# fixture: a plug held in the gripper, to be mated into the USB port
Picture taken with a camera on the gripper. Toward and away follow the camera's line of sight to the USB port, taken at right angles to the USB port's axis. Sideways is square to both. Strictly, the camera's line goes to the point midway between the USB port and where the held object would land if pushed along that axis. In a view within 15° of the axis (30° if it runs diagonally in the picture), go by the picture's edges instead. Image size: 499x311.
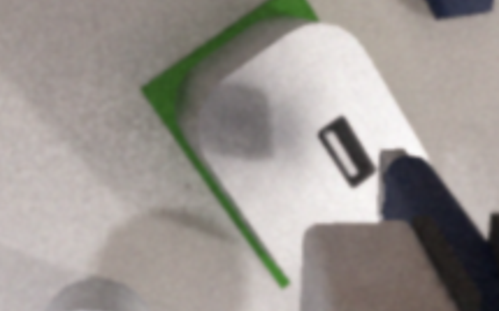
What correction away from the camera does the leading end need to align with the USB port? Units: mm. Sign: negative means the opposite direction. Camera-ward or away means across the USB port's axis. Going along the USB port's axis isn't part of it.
-1.3
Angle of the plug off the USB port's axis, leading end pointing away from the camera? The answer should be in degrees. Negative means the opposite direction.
9.1
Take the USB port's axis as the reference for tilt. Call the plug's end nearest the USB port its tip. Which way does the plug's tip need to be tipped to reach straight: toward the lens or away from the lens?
Toward the lens, by 9.1°.
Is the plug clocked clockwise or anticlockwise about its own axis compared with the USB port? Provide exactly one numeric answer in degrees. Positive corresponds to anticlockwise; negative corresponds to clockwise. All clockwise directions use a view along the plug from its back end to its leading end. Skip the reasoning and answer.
-32.7
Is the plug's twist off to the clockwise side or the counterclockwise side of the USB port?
clockwise
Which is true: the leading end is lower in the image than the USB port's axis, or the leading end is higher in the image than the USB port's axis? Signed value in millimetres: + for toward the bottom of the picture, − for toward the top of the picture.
0.6
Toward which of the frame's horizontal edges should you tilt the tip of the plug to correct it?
Toward the bottom edge
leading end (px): (390, 181)
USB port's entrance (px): (347, 152)
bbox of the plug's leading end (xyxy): [375, 147, 405, 215]
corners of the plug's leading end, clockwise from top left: (378, 147), (405, 147), (401, 215), (375, 215)
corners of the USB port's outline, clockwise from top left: (319, 134), (341, 117), (374, 170), (353, 186)
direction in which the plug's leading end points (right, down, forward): [0.00, -0.16, 0.99]
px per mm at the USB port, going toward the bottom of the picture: 5.5
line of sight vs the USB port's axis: 26.1 deg
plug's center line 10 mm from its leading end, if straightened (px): (417, 198)
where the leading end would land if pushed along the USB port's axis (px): (351, 158)
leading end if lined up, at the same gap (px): (386, 175)
